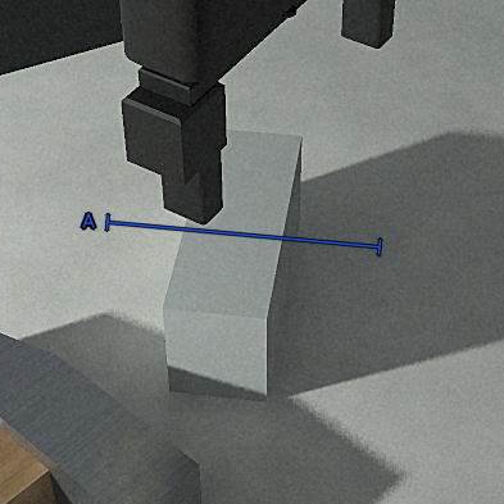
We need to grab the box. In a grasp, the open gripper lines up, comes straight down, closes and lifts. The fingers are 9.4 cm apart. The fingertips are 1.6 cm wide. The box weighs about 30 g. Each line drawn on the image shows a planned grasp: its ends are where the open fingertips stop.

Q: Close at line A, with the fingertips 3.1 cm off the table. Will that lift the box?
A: Yes
